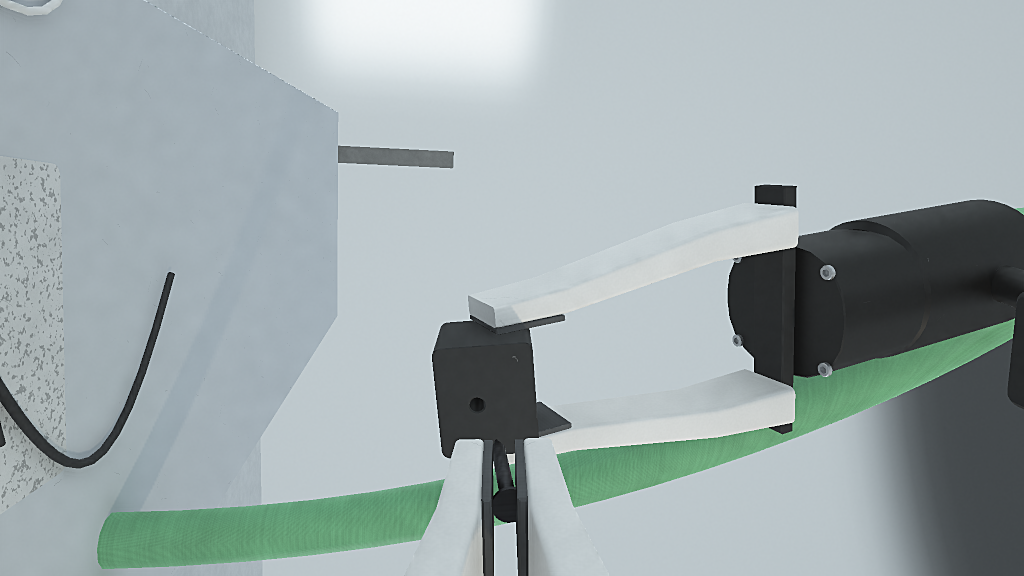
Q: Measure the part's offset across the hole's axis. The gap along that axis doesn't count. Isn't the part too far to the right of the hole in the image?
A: Yes
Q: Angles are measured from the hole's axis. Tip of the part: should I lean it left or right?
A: Right.
